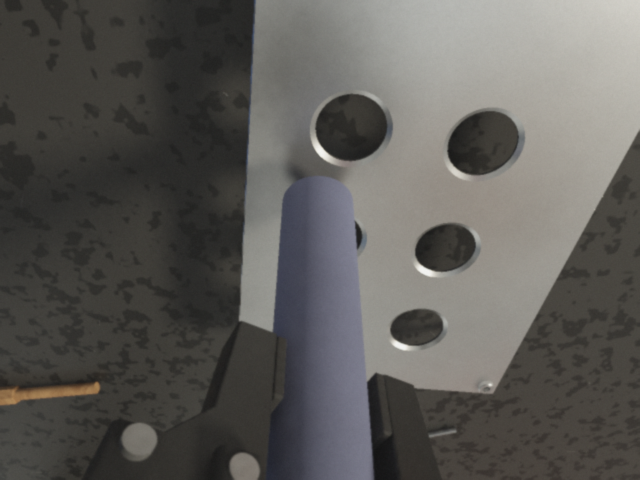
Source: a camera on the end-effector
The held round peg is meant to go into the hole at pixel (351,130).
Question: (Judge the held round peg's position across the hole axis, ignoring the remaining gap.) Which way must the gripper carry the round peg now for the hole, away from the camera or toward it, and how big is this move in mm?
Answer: Toward the camera, 16.2 mm.

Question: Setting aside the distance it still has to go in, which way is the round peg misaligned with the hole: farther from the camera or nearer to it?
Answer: Farther

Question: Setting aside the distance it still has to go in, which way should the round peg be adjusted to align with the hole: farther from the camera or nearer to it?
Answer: Nearer

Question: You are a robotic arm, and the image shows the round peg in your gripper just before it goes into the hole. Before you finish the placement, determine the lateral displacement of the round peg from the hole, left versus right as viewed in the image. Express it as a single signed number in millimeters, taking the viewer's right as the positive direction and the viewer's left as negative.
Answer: -11.1 mm

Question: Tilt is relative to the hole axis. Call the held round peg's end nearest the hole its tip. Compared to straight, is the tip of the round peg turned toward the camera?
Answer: Yes

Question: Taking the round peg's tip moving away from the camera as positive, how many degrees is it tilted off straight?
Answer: -9°

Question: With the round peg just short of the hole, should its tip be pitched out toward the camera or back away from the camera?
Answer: Back away from the camera
